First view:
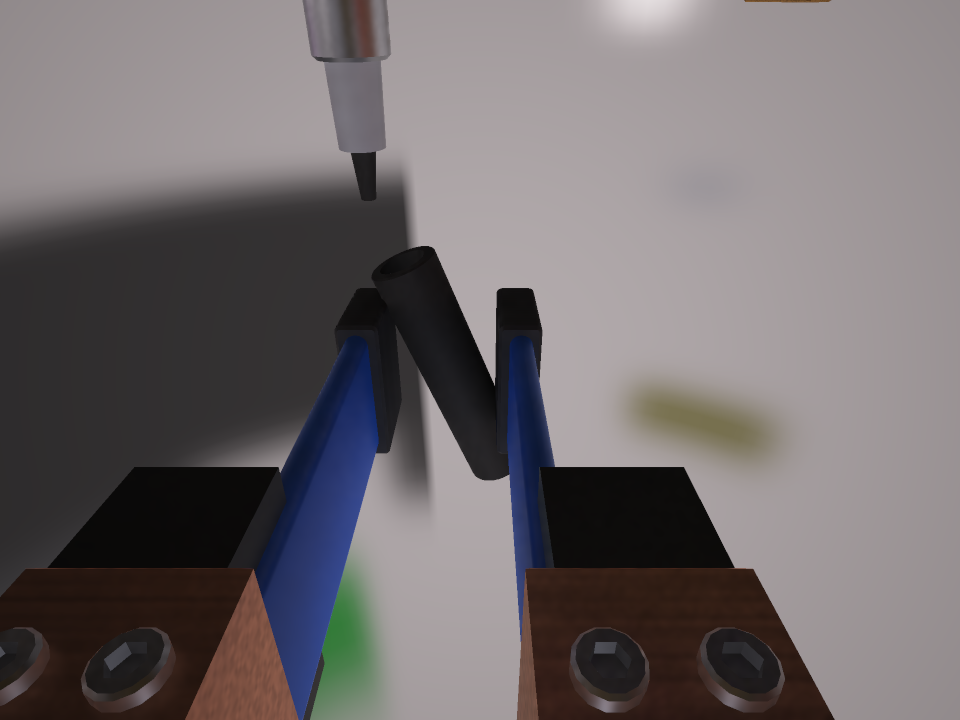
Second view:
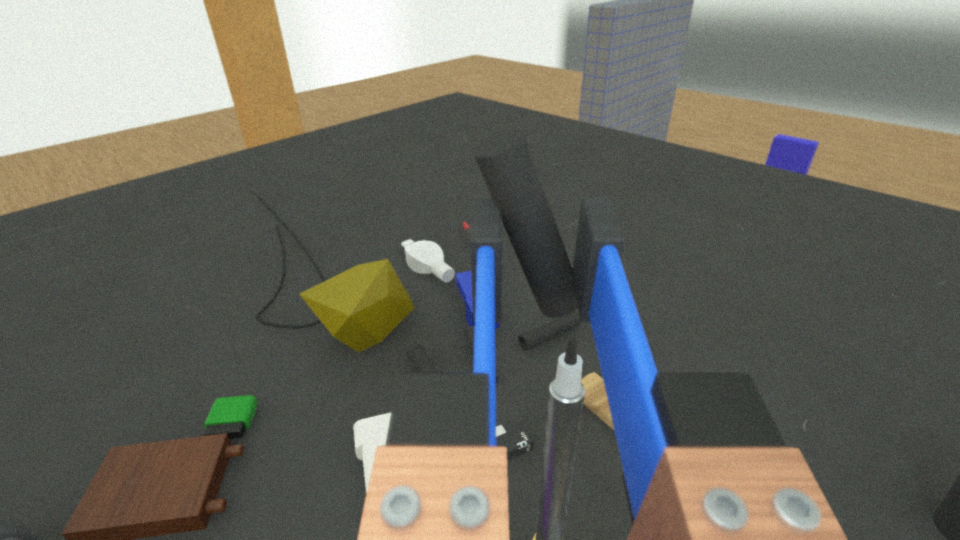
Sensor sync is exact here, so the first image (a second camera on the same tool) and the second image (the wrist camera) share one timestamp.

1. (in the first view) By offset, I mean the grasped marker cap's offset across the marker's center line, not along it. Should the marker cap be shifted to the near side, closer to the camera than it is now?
Yes
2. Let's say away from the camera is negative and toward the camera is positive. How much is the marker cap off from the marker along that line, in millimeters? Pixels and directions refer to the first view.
-1.8 mm
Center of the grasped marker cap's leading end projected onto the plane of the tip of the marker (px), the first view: x=396, y=193
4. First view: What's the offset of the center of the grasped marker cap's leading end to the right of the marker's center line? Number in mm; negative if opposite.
+4.4
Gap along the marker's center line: 11.8 mm
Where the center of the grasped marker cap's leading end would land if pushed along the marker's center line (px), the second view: x=557, y=335
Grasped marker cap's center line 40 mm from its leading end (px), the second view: x=512, y=178
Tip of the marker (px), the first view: x=368, y=198
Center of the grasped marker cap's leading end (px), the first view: x=402, y=261
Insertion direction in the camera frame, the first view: [0.00, -0.82, -0.57]
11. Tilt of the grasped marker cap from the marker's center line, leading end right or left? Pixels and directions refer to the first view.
Left
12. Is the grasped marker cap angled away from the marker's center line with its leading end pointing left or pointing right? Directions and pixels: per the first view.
Left
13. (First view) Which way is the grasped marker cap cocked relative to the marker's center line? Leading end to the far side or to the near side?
Far side
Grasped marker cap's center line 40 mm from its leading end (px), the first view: x=482, y=429
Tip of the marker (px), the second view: x=572, y=340
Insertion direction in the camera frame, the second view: [0.02, 0.83, 0.56]
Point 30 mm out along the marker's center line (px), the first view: x=387, y=357
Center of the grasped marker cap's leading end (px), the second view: x=560, y=302
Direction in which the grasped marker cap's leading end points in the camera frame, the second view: [0.37, 0.75, 0.54]
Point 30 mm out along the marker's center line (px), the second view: x=583, y=251
